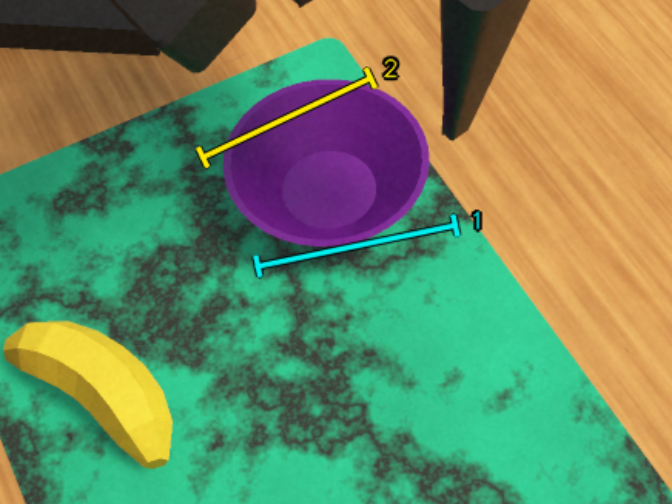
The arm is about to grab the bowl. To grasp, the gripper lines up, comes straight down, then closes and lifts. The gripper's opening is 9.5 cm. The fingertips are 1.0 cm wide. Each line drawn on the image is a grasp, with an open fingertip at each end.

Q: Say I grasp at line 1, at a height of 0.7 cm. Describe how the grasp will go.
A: A finger catches its edge, and pushes it aside.
